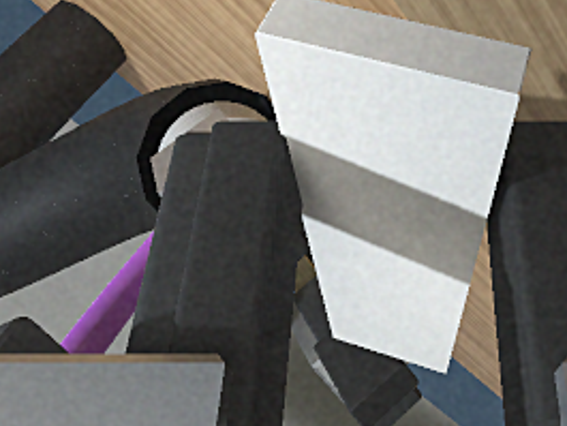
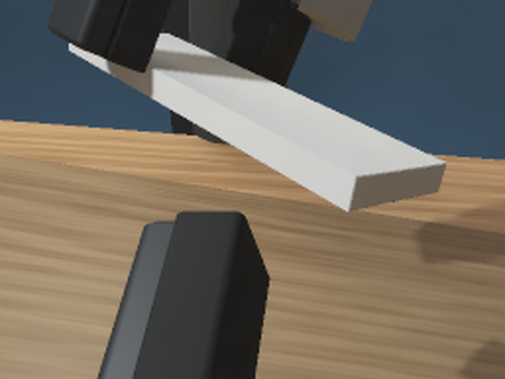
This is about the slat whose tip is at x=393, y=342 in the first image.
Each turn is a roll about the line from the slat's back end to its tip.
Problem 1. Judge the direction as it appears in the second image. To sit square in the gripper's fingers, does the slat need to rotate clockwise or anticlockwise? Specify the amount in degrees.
17 degrees clockwise
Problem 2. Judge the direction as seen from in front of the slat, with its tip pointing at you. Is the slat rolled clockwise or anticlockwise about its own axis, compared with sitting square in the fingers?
anticlockwise
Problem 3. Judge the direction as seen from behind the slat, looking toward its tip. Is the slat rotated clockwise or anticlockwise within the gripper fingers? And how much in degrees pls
17 degrees clockwise
